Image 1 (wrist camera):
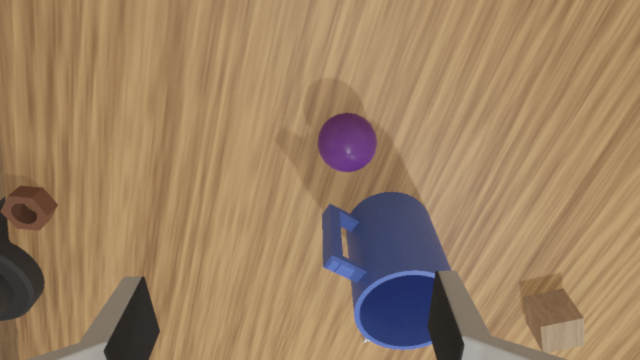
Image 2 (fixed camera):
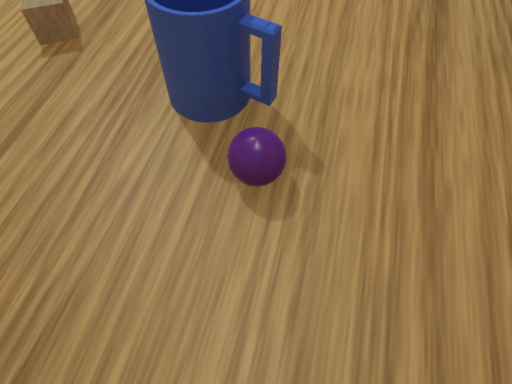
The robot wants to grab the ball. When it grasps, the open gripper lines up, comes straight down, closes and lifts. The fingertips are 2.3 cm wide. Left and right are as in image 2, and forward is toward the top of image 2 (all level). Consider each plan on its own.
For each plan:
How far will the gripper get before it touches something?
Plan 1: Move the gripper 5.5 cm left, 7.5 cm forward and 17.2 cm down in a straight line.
About 19.0 cm
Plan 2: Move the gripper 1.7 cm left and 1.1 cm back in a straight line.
All the way
